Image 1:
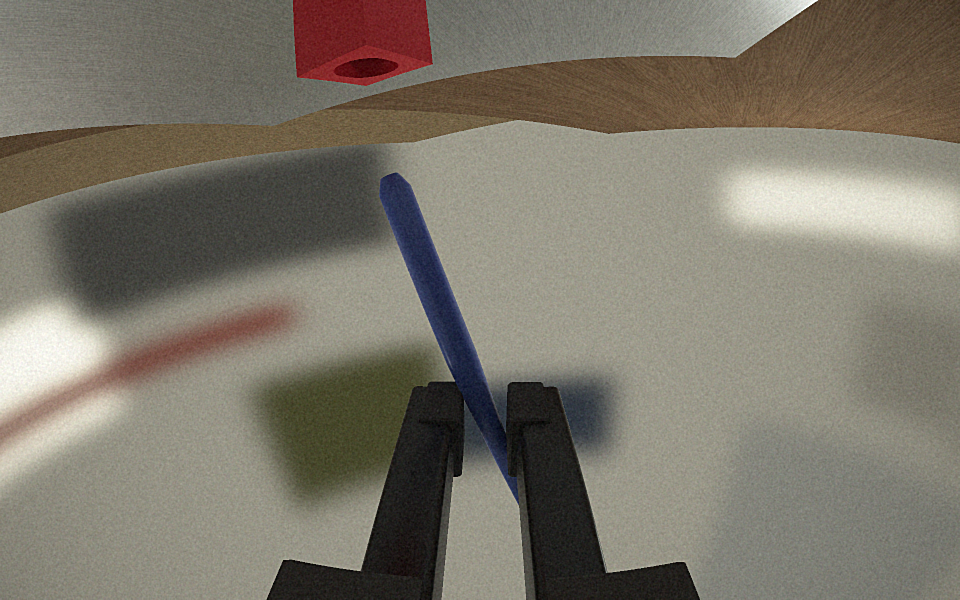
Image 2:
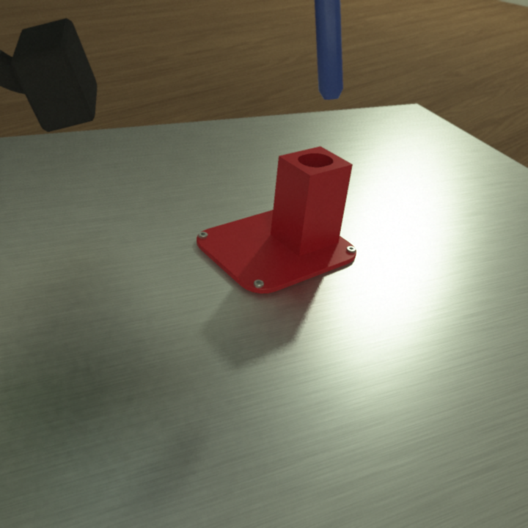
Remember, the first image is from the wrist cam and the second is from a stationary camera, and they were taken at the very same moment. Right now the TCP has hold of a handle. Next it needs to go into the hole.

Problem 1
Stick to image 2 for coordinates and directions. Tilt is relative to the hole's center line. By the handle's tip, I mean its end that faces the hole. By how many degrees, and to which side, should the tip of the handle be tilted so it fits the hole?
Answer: 11° to the left
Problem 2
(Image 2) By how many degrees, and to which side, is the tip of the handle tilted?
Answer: 11° to the right
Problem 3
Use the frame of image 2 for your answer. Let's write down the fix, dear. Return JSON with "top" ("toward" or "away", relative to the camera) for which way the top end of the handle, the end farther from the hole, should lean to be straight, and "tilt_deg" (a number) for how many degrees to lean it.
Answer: {"top": "toward", "tilt_deg": 12}
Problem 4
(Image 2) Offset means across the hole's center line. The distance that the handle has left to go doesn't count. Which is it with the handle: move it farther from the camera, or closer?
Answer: Move it closer to the camera, 3.1 mm.
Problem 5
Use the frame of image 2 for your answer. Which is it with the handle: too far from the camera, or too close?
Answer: Too far from the camera, 3.1 mm.
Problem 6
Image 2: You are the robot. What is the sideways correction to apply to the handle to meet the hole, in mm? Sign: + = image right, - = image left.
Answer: -3.0 mm
